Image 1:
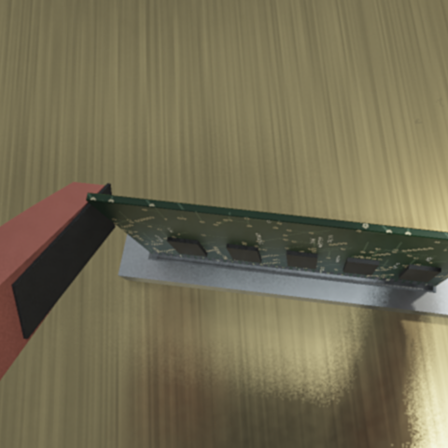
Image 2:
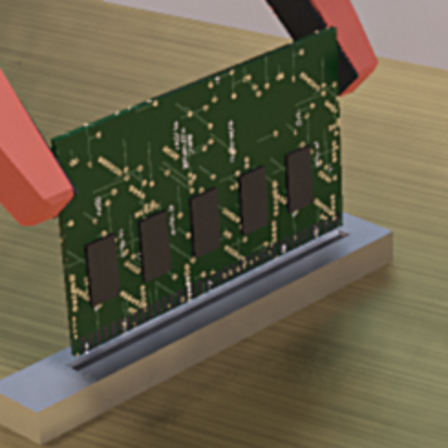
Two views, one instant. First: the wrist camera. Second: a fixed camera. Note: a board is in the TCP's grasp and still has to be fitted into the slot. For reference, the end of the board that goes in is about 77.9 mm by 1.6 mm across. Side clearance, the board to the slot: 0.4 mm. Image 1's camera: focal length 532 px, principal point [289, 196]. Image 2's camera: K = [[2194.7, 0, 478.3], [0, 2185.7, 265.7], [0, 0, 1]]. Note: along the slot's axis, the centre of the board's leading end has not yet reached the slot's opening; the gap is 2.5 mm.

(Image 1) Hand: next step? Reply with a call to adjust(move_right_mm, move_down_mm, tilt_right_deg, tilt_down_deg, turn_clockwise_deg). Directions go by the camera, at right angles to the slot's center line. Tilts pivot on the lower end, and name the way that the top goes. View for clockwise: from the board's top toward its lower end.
adjust(-0.3, 0.2, 0, 0, 0)
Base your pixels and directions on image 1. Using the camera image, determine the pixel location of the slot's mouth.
[290, 269]
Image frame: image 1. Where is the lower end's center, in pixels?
[291, 267]
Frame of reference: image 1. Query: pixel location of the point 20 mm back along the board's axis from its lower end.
[290, 250]
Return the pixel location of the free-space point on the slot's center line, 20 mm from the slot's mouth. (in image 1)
[289, 253]
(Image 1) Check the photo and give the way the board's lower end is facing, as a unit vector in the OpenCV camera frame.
[0.02, 0.32, 0.95]
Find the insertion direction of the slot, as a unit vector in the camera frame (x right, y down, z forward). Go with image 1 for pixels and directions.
[0.02, 0.32, 0.95]
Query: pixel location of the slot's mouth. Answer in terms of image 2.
[216, 296]
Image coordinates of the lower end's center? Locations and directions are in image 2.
[215, 287]
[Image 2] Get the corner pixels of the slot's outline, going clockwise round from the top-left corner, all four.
[73, 363], [335, 233], [344, 236], [81, 367]
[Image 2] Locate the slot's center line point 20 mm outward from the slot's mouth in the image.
[210, 212]
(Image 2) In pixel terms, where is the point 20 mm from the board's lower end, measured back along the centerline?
[209, 202]
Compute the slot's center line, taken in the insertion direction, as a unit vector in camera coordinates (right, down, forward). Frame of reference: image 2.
[0.00, 0.89, 0.46]
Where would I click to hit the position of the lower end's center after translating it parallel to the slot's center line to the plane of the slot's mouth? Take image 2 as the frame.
[215, 297]
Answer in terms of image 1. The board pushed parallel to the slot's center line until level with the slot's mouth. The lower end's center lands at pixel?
[291, 268]
